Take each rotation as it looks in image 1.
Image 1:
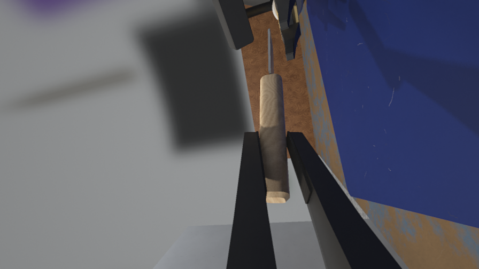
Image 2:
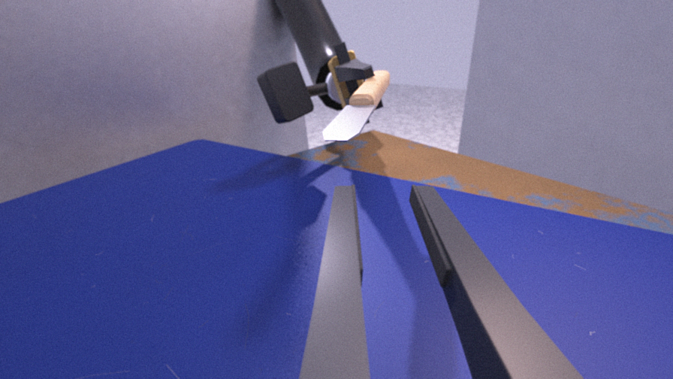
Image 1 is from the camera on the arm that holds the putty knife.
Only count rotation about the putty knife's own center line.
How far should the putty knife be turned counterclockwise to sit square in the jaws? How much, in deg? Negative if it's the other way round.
-16
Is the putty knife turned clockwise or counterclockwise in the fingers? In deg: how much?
Counterclockwise, 16°
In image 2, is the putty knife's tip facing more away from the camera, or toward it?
Toward
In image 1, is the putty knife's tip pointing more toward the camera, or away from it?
Away
